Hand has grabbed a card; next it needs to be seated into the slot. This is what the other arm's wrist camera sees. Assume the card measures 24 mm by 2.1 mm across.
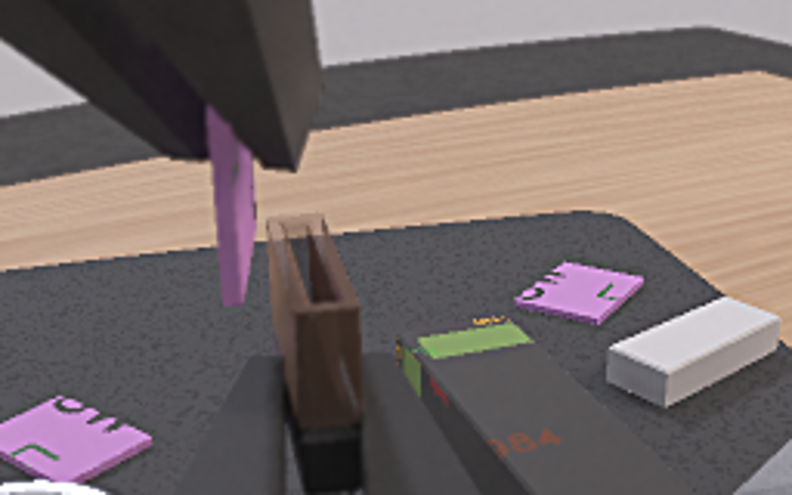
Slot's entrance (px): (308, 257)
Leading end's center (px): (241, 262)
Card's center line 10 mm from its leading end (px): (235, 178)
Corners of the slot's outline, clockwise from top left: (283, 221), (307, 219), (338, 300), (310, 302)
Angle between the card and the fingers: 44.1°
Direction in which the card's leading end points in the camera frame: [0.04, 0.90, 0.44]
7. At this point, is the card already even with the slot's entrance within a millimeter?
Yes
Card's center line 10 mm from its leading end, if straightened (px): (235, 177)
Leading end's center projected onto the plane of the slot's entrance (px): (241, 263)
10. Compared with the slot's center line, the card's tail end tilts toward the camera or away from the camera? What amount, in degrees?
Toward, 0.1°
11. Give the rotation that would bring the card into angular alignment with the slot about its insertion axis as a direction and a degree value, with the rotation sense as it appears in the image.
anticlockwise 8.7 deg
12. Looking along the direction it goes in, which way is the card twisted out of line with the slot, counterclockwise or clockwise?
It's twisted 8.7° clockwise out of line.
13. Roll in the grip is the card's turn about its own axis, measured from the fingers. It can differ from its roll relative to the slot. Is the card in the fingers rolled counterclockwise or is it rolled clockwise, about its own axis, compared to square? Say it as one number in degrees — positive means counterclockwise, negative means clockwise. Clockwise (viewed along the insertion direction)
+24.7
